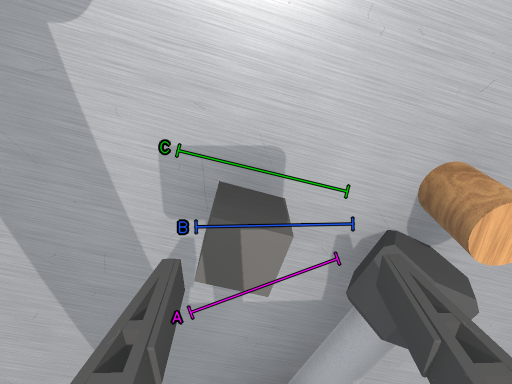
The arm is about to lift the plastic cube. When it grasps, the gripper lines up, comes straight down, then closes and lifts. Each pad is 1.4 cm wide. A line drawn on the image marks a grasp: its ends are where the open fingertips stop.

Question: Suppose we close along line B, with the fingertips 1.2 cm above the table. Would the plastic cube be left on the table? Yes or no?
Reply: No
